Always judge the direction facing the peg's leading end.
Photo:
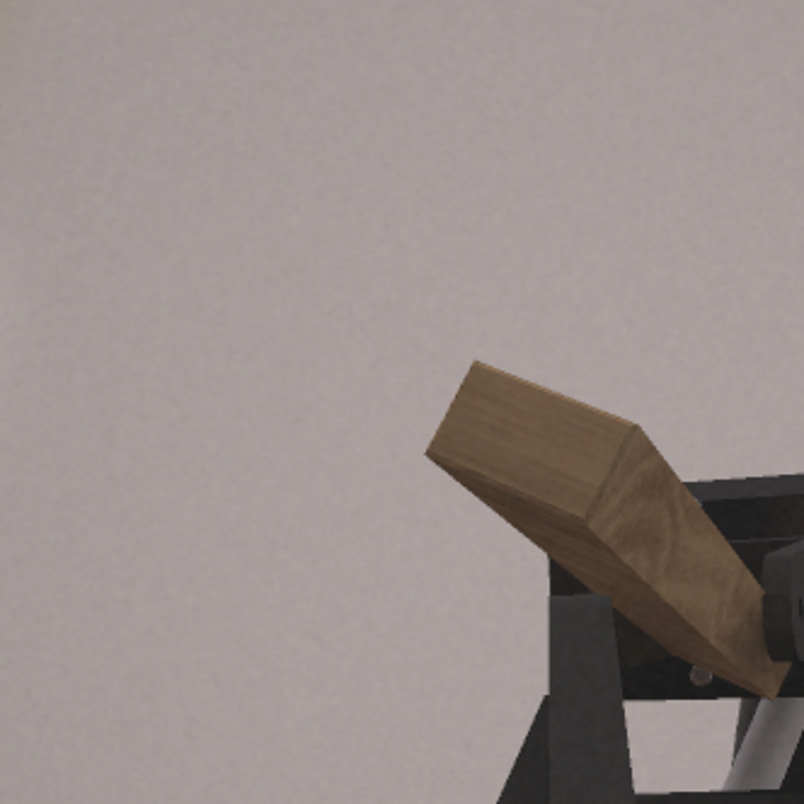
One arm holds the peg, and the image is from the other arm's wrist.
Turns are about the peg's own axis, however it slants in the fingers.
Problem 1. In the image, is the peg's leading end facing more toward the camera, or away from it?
toward
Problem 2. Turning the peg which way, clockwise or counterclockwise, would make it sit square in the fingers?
counterclockwise
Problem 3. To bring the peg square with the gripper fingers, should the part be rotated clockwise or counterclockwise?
counterclockwise
